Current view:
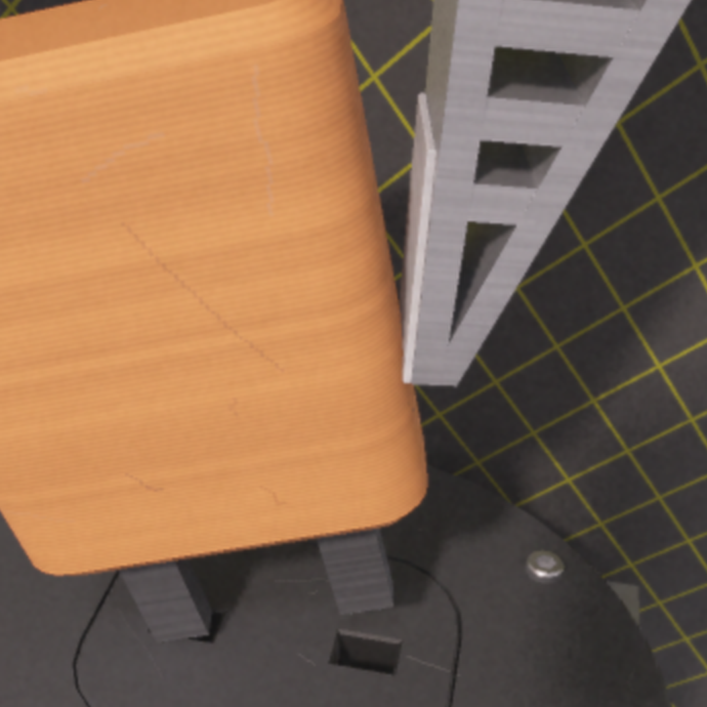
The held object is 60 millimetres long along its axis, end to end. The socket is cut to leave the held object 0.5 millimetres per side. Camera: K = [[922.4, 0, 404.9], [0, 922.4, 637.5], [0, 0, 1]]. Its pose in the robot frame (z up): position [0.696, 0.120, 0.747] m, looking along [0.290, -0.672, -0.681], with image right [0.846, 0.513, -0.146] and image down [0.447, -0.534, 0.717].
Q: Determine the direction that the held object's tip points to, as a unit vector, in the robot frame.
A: [0.65, -0.76, -0.02]
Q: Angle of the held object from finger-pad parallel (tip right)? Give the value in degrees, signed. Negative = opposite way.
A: 15
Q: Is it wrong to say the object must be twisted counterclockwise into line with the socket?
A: Yes
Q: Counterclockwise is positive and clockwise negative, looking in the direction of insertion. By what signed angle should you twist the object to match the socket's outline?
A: -11°
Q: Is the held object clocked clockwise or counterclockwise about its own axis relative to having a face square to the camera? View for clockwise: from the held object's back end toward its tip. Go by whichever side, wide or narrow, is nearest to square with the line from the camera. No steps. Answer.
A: clockwise
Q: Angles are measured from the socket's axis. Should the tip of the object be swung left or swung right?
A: It should be swung left.
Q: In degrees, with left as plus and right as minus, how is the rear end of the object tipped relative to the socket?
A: +15°
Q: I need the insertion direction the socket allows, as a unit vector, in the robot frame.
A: [0.44, -0.90, 0.00]
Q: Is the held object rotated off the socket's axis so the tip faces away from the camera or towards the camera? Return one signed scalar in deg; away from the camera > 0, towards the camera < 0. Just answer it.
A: -3
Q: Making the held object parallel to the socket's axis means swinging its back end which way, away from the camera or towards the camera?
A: towards
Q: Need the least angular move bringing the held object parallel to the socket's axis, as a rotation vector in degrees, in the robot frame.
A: [-1, 0, -15]
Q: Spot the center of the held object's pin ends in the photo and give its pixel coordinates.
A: (276, 615)
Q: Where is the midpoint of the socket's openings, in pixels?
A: (276, 636)
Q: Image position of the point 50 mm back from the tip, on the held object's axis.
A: (108, 174)
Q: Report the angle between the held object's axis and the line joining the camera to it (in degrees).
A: 48 degrees
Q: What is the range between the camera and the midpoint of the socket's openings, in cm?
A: 11.3 cm
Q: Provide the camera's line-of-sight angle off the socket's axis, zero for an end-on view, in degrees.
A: 43 degrees
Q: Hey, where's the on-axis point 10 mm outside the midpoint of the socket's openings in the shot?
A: (276, 576)
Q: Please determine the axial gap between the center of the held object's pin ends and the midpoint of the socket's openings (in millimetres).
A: 3.7 mm
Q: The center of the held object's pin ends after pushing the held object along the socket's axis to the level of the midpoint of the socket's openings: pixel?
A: (276, 637)
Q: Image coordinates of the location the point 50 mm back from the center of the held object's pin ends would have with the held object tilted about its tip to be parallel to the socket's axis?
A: (270, 173)
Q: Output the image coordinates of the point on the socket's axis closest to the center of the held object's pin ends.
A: (276, 614)
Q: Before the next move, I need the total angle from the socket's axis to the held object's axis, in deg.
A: 15 degrees
